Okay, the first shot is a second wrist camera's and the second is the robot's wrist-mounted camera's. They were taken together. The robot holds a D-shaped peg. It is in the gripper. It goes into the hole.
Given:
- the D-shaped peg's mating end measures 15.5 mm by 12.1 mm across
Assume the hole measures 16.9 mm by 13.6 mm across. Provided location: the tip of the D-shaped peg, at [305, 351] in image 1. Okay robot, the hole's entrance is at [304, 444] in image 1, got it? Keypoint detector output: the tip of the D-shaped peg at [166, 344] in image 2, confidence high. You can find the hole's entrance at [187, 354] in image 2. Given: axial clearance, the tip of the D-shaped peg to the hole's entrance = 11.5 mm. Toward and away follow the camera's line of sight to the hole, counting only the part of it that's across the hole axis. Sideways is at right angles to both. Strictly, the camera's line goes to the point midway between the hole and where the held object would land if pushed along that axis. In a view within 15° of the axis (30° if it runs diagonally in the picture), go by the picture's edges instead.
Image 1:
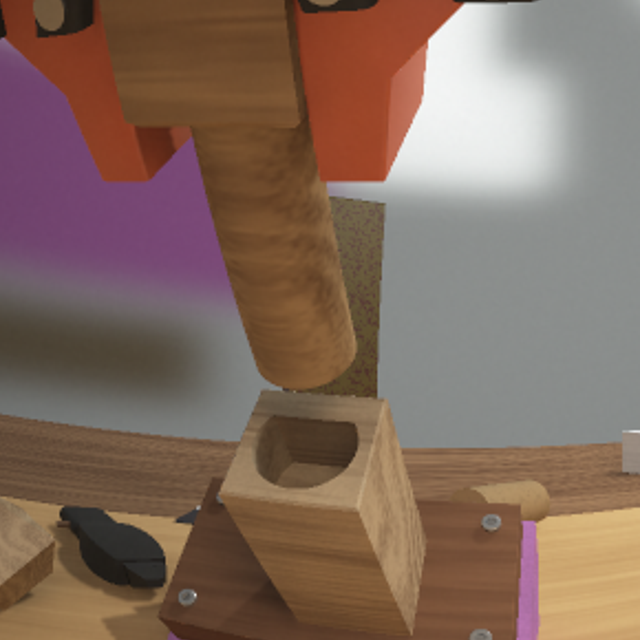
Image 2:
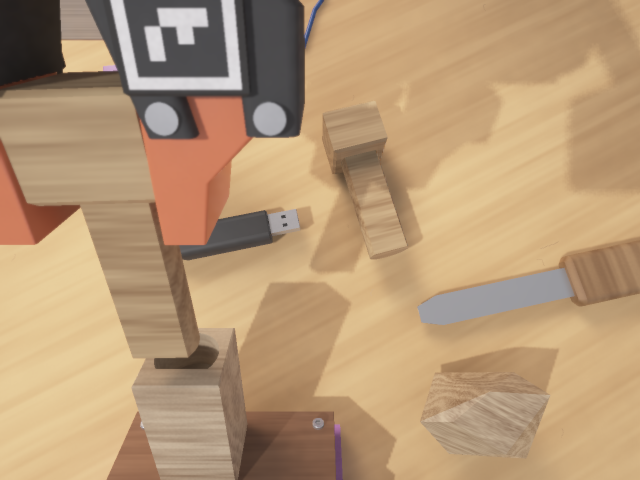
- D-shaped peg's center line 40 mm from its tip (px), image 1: [249, 97]

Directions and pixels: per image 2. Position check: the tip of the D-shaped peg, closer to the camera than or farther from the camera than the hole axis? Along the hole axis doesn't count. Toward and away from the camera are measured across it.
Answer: Closer

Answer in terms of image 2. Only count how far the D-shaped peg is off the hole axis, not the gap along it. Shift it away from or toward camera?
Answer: Away
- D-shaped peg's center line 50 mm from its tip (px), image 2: [107, 135]
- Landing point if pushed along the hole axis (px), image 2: [174, 378]
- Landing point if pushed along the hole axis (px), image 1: [322, 404]
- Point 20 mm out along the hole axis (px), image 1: [268, 346]

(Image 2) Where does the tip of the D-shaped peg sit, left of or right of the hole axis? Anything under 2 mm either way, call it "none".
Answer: Left

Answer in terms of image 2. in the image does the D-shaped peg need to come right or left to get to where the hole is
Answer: right
